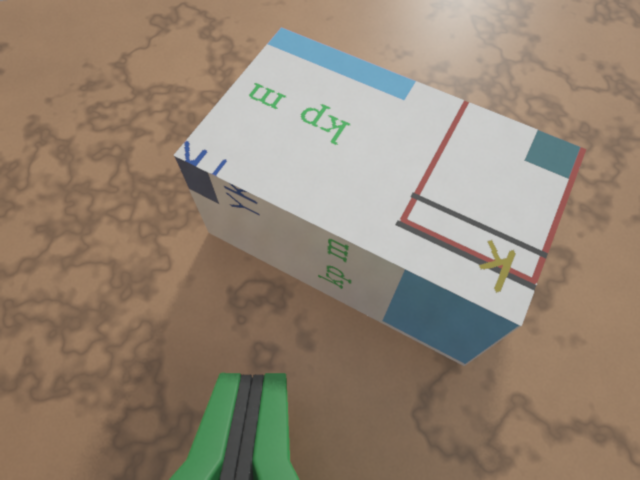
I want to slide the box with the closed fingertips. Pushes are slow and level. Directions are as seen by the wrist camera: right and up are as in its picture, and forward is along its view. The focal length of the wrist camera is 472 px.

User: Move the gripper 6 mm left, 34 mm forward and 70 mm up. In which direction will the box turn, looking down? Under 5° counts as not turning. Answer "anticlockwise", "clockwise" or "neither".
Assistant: clockwise

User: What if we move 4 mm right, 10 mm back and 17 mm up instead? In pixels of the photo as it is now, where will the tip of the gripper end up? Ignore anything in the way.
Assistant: [267, 342]
